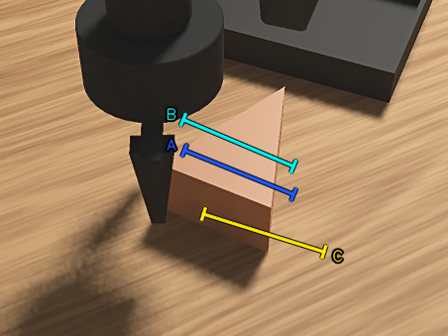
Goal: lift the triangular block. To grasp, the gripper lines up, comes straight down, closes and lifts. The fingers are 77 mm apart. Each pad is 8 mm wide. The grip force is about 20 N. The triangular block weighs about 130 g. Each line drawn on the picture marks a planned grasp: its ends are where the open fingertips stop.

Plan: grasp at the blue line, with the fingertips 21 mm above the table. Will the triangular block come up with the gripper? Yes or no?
Yes
